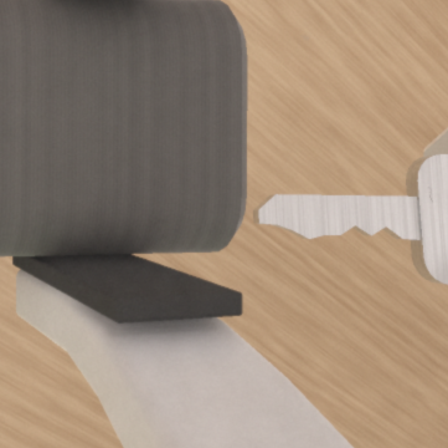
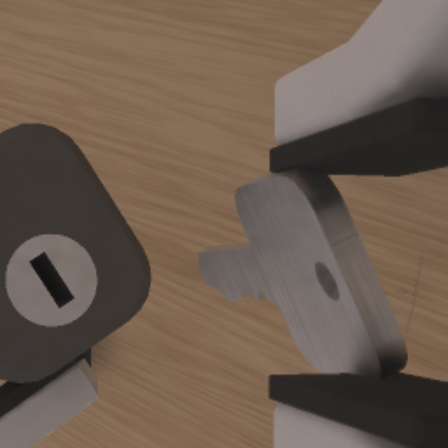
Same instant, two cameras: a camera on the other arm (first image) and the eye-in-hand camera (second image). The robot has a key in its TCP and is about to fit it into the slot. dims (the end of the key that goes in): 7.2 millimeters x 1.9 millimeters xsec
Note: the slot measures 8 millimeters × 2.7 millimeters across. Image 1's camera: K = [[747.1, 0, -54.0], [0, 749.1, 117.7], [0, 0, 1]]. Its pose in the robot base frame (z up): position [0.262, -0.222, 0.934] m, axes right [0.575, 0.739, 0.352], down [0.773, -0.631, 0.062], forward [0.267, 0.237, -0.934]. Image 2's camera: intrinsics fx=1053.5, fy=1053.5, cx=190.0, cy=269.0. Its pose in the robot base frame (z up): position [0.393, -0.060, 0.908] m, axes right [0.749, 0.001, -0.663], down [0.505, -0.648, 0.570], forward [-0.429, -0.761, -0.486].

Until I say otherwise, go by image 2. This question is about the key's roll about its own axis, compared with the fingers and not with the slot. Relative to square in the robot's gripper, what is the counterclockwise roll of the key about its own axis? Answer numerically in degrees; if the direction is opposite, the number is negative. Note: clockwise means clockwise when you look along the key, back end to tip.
26
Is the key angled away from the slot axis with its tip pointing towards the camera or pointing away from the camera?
away
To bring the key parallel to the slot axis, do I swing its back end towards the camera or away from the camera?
away
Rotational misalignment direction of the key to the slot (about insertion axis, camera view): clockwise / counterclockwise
clockwise
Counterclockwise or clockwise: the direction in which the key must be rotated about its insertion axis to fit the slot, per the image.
counterclockwise
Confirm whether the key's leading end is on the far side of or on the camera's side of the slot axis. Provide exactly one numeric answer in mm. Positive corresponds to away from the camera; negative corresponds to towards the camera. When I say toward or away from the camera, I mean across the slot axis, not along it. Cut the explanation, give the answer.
17
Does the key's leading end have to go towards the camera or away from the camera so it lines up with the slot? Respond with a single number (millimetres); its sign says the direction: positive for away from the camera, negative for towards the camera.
-17
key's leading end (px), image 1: (256, 216)
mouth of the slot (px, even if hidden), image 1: (195, 161)
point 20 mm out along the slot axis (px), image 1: (325, 161)
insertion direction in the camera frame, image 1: [-0.99, -0.01, -0.16]
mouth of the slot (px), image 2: (51, 280)
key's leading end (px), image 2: (209, 274)
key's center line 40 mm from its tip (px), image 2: (325, 274)
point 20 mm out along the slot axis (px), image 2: (84, 270)
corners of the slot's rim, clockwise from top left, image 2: (28, 261), (44, 251), (74, 298), (59, 308)
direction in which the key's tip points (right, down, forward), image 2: [-0.26, 0.00, 0.97]
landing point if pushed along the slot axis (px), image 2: (167, 282)
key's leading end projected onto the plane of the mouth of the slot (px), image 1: (151, 218)
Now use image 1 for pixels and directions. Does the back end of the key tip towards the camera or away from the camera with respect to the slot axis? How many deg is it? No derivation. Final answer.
towards, 6 degrees
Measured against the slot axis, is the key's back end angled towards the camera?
yes
